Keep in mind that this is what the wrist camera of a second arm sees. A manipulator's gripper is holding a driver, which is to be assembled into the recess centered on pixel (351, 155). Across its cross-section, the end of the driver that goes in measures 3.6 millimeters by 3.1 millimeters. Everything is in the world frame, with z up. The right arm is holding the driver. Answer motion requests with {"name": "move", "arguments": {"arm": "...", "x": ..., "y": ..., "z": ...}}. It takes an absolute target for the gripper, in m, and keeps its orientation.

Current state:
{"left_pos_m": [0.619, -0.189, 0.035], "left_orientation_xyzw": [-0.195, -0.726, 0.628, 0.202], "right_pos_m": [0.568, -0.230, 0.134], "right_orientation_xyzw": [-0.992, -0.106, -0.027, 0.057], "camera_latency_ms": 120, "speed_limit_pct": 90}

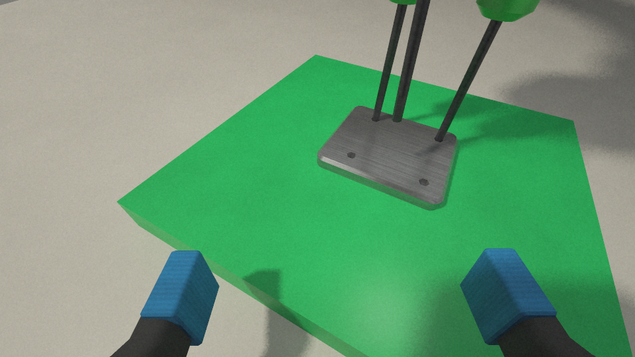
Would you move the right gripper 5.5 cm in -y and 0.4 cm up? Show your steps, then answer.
Now at [0.568, -0.230, 0.134]
Move by [0.000, -0.055, 0.004]
x: 0.568 + 0.000 = 0.568
y: -0.230 - 0.055 = -0.285
z: 0.134 + 0.004 = 0.138
=> {"name": "move", "arguments": {"arm": "right", "x": 0.568, "y": -0.285, "z": 0.138}}

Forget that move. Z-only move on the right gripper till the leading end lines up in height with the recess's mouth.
{"name": "move", "arguments": {"arm": "right", "x": 0.568, "y": -0.230, "z": 0.112}}
